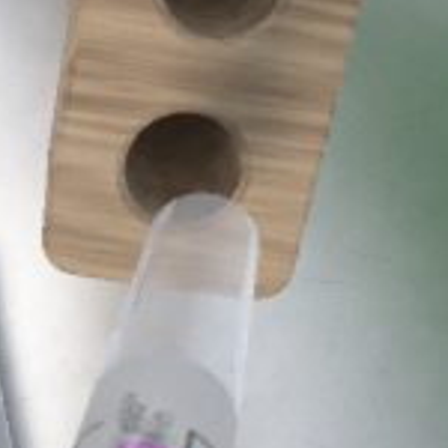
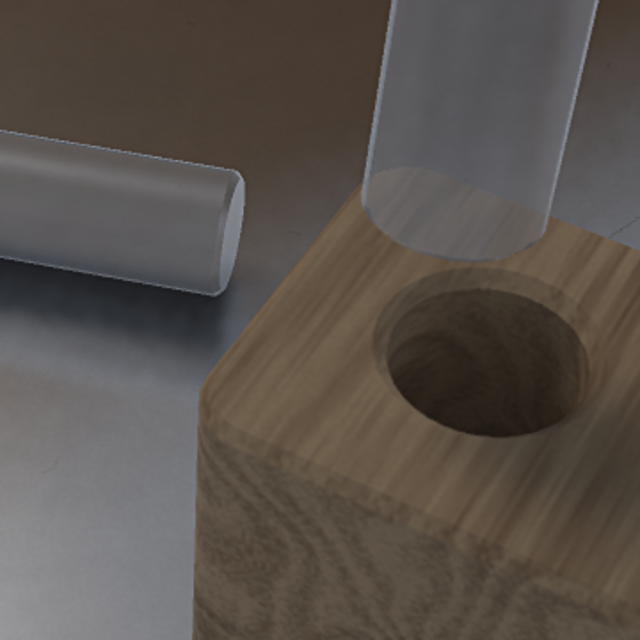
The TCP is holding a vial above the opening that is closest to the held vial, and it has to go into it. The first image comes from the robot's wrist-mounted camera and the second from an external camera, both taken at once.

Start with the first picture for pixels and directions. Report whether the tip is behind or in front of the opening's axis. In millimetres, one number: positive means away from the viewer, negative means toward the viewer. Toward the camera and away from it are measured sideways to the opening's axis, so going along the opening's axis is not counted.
7
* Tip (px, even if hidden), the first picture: [204, 241]
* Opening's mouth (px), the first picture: [183, 171]
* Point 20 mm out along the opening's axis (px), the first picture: [193, 208]
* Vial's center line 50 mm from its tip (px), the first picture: [171, 376]
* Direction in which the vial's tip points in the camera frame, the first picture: [0.21, -0.38, 0.90]
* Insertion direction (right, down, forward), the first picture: [0.02, -0.39, 0.92]
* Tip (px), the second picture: [452, 215]
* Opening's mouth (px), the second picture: [489, 349]
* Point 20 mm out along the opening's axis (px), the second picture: [514, 223]
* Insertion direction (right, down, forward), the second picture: [-0.02, 0.64, 0.77]
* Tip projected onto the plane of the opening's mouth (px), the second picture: [431, 347]
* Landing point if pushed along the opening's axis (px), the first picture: [193, 201]
